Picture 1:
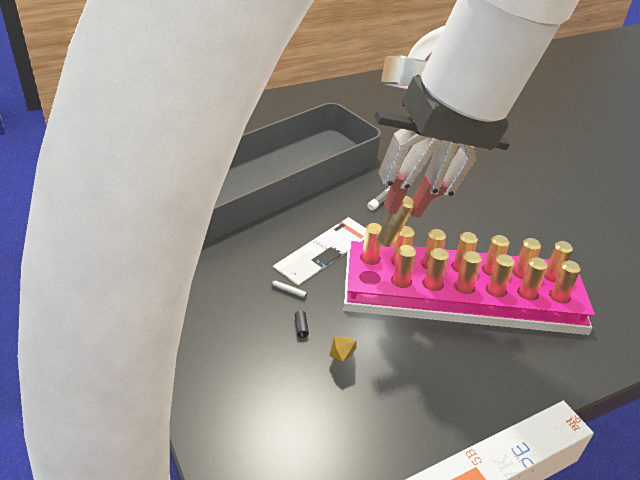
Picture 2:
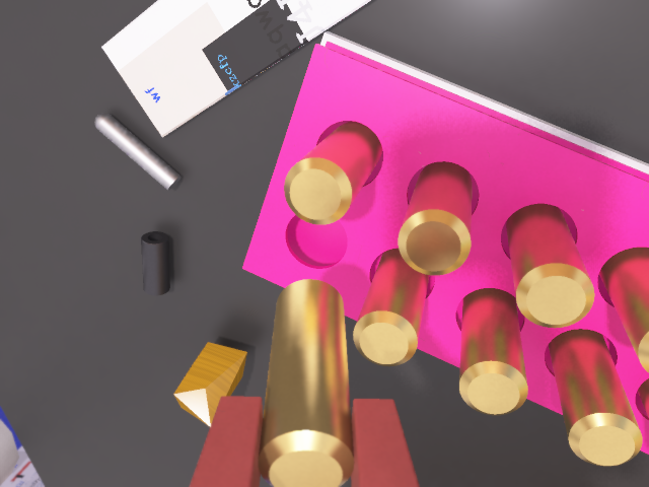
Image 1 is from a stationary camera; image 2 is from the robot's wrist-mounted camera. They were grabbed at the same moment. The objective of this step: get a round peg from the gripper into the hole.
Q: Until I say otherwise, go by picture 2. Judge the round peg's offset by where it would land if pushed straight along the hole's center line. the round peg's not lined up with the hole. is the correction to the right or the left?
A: to the left
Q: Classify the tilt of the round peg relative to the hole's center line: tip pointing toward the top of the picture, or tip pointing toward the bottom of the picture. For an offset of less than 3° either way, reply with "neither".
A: up
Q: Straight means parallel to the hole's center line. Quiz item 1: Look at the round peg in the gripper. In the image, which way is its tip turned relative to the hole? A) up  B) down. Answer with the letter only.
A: A
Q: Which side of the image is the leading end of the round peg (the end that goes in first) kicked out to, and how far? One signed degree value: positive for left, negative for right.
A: 15°
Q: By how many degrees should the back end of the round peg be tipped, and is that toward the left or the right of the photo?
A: 15°, toward the left.
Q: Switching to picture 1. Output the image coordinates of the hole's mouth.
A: (369, 277)
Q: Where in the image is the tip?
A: (384, 242)
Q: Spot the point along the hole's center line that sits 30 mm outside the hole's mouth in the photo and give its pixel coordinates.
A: (373, 251)
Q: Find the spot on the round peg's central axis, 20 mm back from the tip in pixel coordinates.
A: (393, 225)
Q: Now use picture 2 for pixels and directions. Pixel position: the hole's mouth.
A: (316, 239)
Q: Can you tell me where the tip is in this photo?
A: (310, 302)
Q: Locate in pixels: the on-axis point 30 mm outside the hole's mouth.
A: (285, 284)
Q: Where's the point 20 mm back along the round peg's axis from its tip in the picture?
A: (308, 359)
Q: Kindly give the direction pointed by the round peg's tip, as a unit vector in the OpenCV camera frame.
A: [-0.01, -0.49, 0.87]
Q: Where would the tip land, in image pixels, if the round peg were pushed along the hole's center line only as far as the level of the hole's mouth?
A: (344, 241)
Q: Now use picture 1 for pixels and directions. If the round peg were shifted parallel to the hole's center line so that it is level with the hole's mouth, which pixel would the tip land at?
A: (379, 276)
